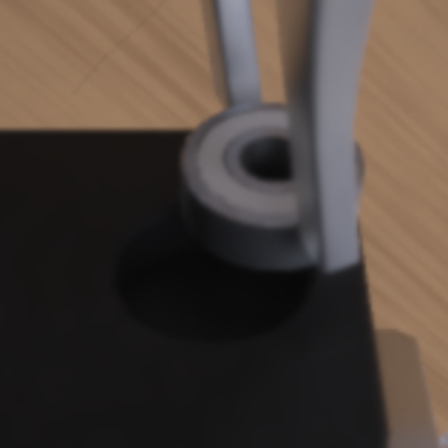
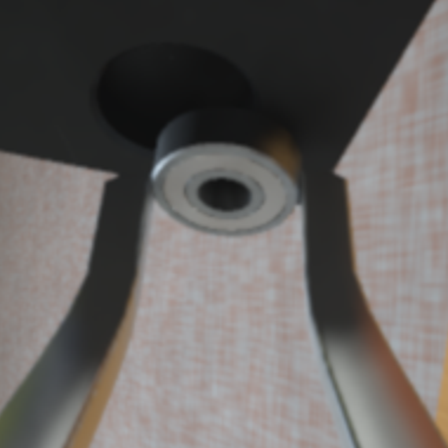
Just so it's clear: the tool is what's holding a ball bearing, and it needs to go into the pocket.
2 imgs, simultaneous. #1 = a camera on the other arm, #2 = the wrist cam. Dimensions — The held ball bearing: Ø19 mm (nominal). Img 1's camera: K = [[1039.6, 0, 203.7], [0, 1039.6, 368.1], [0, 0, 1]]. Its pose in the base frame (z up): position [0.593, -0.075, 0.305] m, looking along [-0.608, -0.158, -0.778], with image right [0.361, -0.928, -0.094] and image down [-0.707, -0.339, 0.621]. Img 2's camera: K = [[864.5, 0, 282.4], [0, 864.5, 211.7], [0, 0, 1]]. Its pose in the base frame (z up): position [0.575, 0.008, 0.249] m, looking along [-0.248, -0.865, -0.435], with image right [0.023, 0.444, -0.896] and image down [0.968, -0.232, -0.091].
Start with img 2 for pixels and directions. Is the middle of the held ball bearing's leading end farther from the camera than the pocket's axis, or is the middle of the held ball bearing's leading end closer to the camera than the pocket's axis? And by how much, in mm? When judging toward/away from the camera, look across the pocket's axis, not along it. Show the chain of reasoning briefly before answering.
Img 2: leading end at (229, 157), pocket at (176, 107)
Img 1: leading end at (269, 204), pocket at (212, 265)
Let g be the gap along the axis, d the offset away from img 2's camera, and s the offset to the right in img 2
s ≈ 7.2 mm
In img 2 it looks 5.8 mm out along the axis: 0.72 g + 0.69 d - 0.03 s = 5.8
In img 1 it looks 6.1 mm across the axis (right is positive): 0.98 d - 0.22 s = 6.1
Solving: g = 0.8 mm, d = 7.8 mm
Answer: Farther, 7.8 mm

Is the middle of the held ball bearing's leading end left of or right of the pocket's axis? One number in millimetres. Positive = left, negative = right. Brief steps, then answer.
Leading end at (229, 157), pocket at (176, 107)
Gap along the axis ≈ 0.8 mm
Pushed straight in, it lands at (229, 152)
Its miss has a component of 55.9 px right
Scale that way ≈ 7.76 px/mm
Offset = 55.9 / 7.76 = 7.2 mm
Answer: -7.2

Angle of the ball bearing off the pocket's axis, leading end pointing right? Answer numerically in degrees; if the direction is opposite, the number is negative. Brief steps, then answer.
Leading end at (229, 157)
10 mm back along its center line: (221, 217)
If it were straight, that would be at (227, 217)
The difference has a component of 5.4 px left
At about 7.95 px/mm, that's 5.4 / 7.95 = 0.7 mm
Its tail end leans asin(0.7 / 10) = 4° that way, so its leading end points right
Answer: +4
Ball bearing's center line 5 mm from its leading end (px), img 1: (272, 169)
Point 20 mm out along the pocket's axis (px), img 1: (213, 100)
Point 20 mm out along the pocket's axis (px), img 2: (164, 237)
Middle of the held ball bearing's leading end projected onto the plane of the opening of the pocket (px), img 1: (268, 210)

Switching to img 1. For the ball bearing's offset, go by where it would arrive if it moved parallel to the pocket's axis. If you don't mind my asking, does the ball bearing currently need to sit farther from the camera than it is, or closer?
closer
